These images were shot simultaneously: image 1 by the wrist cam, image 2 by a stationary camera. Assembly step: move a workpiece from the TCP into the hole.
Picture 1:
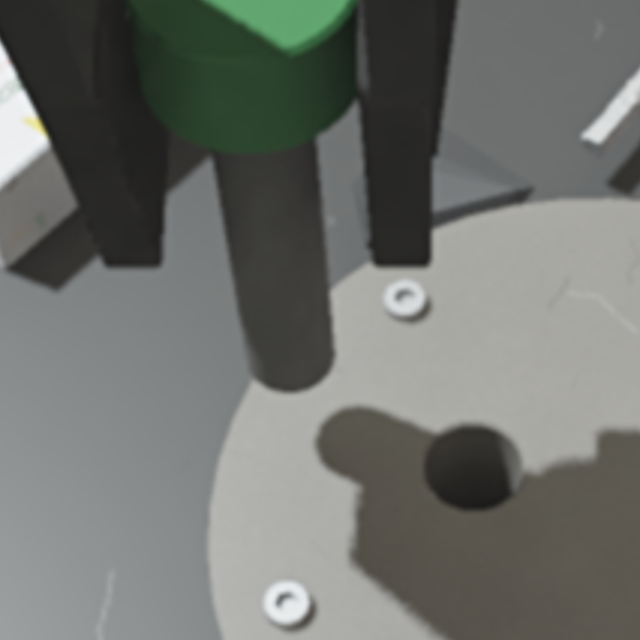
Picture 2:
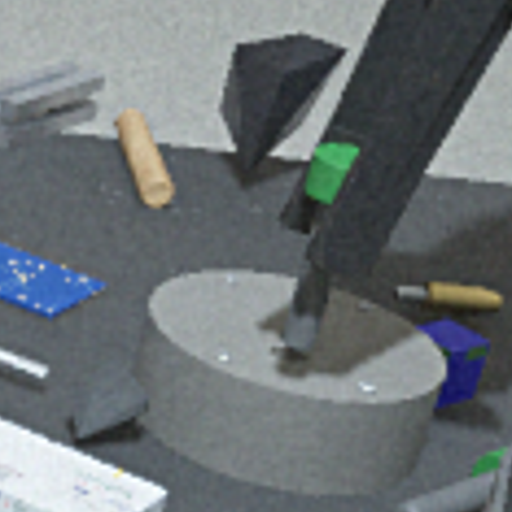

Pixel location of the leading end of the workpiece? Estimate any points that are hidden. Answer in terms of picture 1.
(291, 362)

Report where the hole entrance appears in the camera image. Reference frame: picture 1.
(473, 465)

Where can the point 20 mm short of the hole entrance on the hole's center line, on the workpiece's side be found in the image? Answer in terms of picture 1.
(476, 371)

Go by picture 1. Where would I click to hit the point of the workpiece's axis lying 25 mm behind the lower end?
(274, 224)

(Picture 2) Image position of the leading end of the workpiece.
(296, 346)

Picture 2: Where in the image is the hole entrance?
(288, 353)

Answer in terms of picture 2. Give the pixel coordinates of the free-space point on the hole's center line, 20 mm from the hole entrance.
(305, 293)

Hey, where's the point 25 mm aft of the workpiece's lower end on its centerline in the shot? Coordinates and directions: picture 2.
(318, 268)

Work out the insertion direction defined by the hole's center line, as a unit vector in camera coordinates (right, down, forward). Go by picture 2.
[-0.14, 0.88, 0.46]

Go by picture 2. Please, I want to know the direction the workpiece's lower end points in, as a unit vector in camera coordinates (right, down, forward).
[-0.14, 0.88, 0.46]

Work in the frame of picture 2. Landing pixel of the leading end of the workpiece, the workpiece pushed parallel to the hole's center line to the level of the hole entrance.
(286, 381)

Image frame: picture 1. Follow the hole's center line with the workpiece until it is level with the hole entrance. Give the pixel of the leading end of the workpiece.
(298, 417)

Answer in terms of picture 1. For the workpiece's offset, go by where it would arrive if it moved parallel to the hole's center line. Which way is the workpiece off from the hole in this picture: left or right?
left

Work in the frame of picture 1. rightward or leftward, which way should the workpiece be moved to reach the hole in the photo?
rightward

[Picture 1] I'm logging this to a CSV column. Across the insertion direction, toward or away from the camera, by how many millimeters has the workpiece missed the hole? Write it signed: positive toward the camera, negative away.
-7.6

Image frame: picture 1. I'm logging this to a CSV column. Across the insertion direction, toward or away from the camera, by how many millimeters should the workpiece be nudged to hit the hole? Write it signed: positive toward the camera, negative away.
7.6

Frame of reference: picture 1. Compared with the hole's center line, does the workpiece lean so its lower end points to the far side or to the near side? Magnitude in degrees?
0.0°

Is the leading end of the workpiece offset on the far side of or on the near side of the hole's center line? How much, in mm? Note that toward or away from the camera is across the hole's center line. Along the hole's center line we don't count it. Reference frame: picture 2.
21.2 mm to the near side

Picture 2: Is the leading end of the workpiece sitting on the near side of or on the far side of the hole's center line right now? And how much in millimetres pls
21.2 mm to the near side
